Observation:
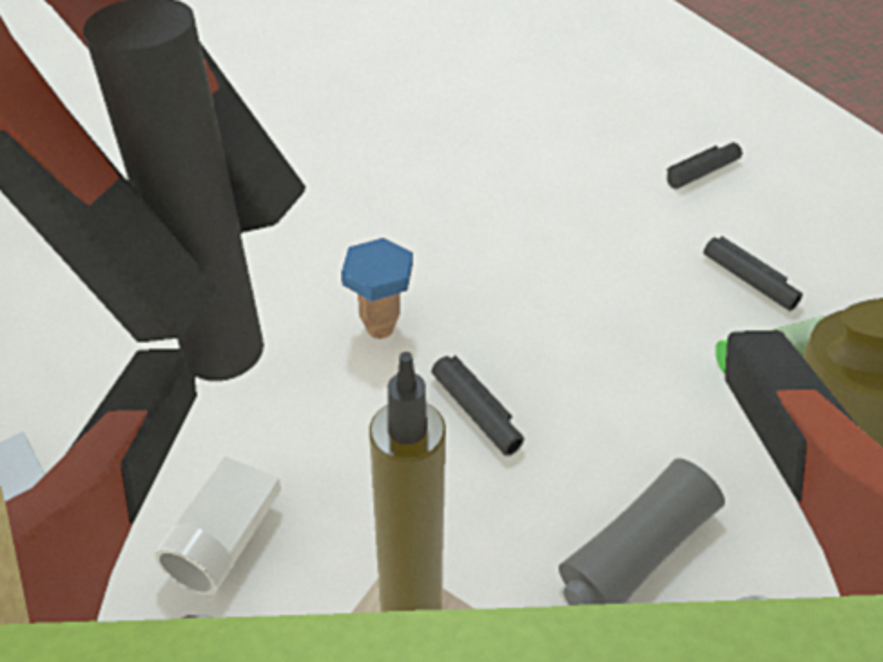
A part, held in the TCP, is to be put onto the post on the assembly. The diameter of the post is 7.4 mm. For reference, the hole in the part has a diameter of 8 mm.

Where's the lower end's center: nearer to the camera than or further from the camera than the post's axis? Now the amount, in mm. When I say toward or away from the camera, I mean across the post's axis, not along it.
Nearer, 12.5 mm
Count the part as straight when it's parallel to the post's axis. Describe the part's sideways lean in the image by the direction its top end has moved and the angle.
Left, 2°
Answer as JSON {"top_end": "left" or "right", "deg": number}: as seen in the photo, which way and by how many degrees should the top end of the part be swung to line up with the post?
{"top_end": "right", "deg": 2}
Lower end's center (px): x=224, y=351
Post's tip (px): x=405, y=356
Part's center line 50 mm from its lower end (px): x=142, y=34
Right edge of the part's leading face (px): x=264, y=345
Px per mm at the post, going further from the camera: 4.5
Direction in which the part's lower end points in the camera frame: [0.01, 0.77, 0.64]
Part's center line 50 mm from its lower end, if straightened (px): x=158, y=29
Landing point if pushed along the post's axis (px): x=242, y=441
